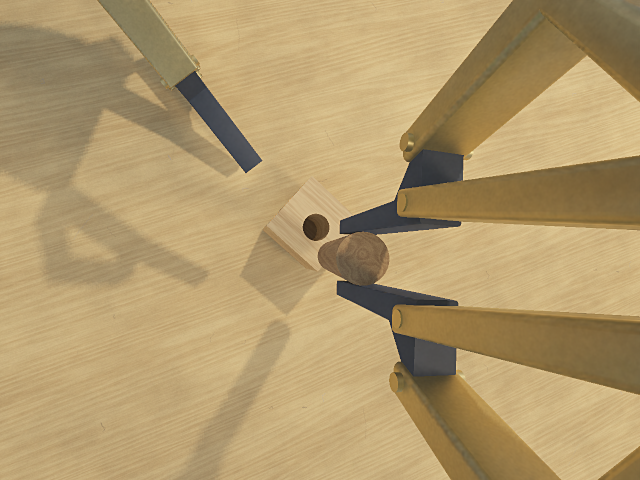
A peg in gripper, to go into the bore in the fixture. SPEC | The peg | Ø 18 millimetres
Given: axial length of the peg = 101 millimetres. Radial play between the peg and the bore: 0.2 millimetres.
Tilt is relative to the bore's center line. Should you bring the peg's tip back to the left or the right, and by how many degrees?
The left, 9°

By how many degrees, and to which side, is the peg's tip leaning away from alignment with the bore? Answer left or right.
9 degrees, right

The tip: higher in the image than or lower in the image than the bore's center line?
Lower

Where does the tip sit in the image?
x=332, y=256

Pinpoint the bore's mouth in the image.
x=316, y=227

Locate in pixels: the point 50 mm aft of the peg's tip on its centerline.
x=343, y=257

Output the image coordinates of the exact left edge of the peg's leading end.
x=317, y=256

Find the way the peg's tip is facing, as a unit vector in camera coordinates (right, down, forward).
[-0.07, 0.03, 1.00]

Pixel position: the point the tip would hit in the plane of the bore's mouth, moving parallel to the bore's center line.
x=322, y=255

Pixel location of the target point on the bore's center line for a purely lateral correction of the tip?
x=325, y=224
